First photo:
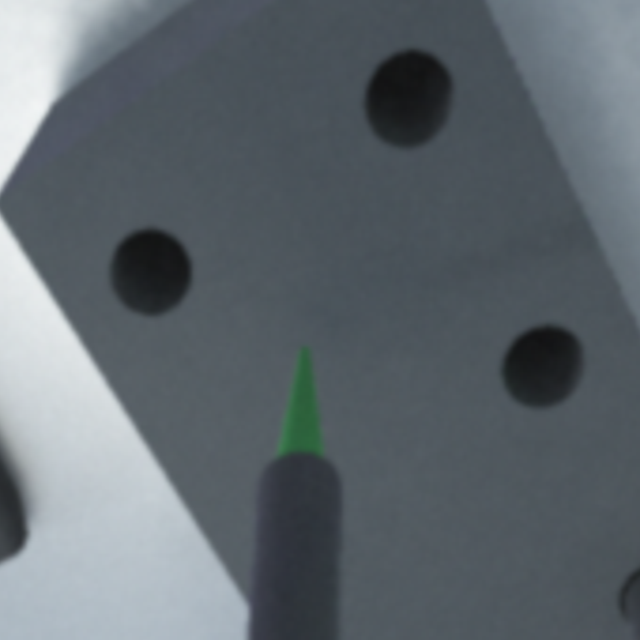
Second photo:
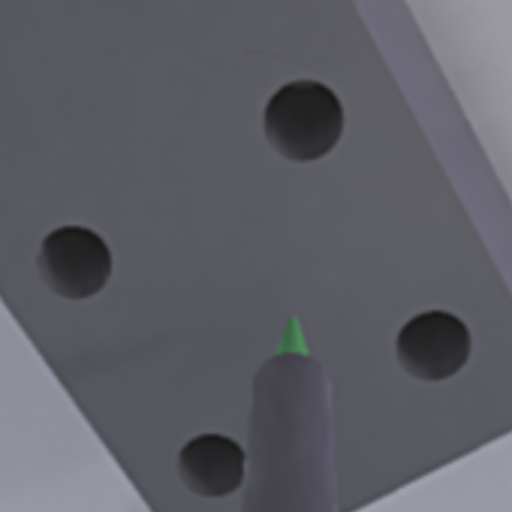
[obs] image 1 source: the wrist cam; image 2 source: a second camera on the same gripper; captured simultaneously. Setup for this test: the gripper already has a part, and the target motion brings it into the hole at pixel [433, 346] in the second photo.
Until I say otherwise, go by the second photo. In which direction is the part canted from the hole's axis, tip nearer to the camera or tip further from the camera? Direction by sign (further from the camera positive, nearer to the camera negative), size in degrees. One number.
9

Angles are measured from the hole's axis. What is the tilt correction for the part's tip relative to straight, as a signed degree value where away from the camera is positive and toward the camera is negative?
-9°

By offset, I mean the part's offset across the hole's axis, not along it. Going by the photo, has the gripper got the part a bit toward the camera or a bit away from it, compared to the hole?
A bit toward the camera, 8.0 mm.

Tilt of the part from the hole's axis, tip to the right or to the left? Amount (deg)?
Left, 1°

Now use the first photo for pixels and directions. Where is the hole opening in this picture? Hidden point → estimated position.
[150, 272]

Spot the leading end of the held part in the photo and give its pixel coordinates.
[305, 350]

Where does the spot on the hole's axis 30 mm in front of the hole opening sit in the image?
[128, 354]

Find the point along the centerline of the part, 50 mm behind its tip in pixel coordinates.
[294, 600]

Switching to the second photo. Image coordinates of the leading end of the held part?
[292, 321]

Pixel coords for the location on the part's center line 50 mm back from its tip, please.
[289, 449]

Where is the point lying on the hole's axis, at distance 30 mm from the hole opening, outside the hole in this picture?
[445, 456]

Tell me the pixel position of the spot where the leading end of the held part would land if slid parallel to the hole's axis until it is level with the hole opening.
[293, 297]

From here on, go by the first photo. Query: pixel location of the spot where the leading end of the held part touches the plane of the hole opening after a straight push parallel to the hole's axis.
[305, 330]
